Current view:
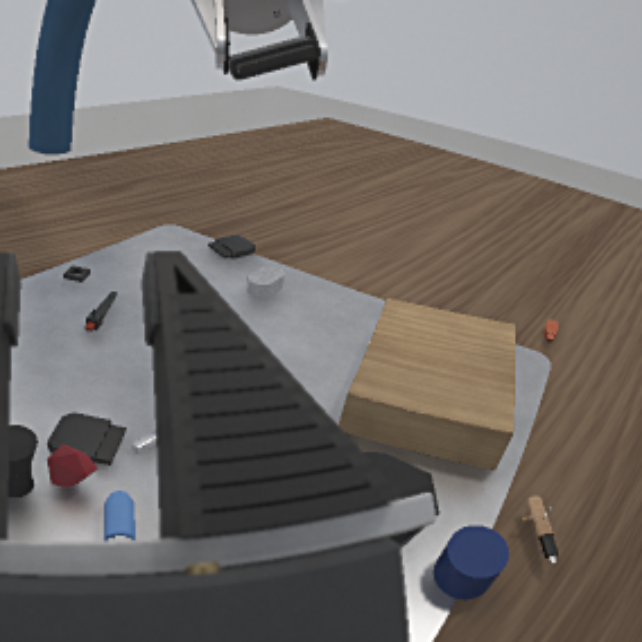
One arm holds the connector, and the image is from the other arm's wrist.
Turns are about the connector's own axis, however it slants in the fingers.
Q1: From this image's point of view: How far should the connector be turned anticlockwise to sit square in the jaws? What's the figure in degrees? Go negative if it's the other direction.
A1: -19
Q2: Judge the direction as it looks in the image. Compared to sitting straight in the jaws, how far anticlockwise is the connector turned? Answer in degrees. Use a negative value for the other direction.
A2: 19
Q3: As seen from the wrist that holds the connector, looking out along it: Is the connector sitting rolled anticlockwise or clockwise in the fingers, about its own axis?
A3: Clockwise
